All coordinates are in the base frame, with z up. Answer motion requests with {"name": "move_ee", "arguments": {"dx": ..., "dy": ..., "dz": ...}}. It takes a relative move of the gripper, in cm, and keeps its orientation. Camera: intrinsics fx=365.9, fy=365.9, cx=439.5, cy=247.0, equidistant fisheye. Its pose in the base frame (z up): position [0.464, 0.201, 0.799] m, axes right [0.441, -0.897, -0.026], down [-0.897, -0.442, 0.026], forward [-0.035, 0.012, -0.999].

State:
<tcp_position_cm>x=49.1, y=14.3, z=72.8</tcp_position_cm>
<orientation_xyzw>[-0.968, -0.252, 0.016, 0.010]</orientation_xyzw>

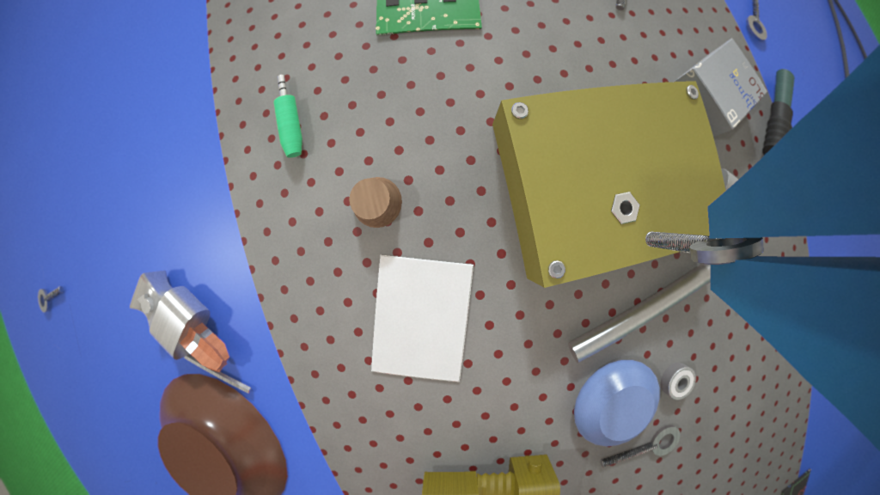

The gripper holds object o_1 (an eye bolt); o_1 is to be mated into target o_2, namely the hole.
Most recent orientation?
[-0.968, -0.252, 0.016, 0.010]
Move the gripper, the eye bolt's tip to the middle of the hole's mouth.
{"name": "move_ee", "arguments": {"dx": 1.1, "dy": 0.4, "dz": -1.9}}
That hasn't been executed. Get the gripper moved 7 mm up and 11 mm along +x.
{"name": "move_ee", "arguments": {"dx": 1.1, "dy": 0.0, "dz": 0.7}}
